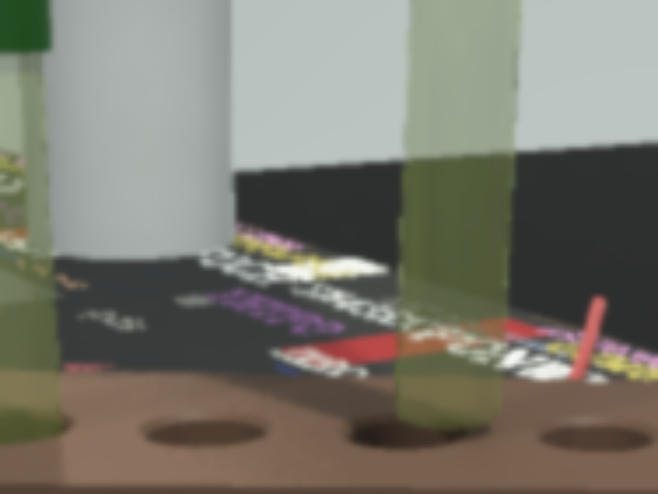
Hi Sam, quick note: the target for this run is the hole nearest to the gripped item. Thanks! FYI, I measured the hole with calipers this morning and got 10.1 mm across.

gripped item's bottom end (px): (447, 416)
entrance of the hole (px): (403, 431)
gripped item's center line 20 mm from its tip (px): (457, 188)
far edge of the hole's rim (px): (404, 415)
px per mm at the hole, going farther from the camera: 3.2
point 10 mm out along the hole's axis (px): (403, 318)
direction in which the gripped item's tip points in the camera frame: [-0.08, 0.96, 0.27]
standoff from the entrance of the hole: 1.3 mm
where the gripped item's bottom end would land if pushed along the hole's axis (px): (447, 430)

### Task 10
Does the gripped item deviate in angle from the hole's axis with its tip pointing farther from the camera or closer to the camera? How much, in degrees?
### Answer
0.5° farther

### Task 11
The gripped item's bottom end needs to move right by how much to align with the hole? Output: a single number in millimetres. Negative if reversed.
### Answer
-3.8

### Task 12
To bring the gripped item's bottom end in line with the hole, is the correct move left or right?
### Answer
left

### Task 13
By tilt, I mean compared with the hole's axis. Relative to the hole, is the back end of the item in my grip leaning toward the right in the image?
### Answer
Yes

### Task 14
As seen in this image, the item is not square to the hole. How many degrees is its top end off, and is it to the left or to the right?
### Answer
2.2 degrees, to the right

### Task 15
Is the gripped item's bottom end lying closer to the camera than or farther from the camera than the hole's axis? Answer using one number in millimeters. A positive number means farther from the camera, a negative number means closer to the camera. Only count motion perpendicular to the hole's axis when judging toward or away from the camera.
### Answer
0.2
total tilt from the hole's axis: 2.2°
